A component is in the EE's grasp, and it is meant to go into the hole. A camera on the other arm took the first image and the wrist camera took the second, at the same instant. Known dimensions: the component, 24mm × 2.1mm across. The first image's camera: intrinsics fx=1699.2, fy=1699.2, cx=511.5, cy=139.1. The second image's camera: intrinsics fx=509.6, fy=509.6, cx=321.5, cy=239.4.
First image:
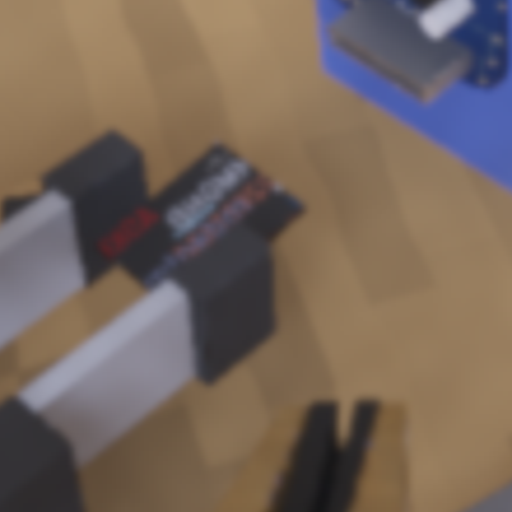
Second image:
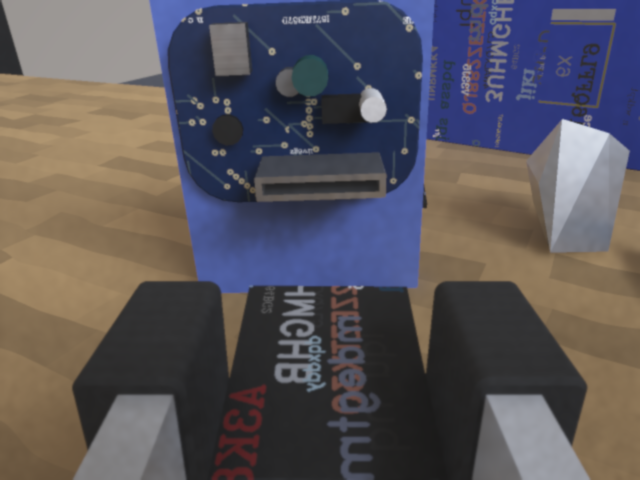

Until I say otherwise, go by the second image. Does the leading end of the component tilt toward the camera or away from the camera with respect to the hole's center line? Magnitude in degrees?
5° toward

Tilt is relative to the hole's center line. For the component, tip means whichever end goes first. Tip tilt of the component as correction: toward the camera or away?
As correction, the tip should be tilted 5° away from the camera.

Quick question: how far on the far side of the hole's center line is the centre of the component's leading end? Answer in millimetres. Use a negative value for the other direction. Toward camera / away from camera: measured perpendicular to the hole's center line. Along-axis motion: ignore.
4

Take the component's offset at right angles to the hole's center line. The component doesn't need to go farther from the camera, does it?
No, it doesn't.

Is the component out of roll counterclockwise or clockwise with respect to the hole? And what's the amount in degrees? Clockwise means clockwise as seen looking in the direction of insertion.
2° clockwise

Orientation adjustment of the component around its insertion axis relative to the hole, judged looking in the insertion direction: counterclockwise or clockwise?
counterclockwise
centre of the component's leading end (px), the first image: [262, 175]
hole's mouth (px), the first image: [375, 65]
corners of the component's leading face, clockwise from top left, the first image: [218, 140], [305, 204], [307, 210], [220, 146]
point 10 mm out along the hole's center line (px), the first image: [341, 92]
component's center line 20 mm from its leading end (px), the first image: [186, 240]
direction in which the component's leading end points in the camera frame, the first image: [0.65, -0.61, 0.45]
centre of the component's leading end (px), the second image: [328, 290]
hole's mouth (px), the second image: [320, 187]
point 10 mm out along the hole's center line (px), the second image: [320, 206]
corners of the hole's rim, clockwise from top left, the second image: [261, 183], [379, 179], [379, 191], [262, 195]
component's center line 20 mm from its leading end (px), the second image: [327, 392]
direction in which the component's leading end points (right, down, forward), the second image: [0.01, -0.53, 0.85]
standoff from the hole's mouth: 34 mm
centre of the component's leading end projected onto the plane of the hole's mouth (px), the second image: [327, 203]
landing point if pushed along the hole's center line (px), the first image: [381, 80]

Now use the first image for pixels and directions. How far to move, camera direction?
2 mm toward the camera.
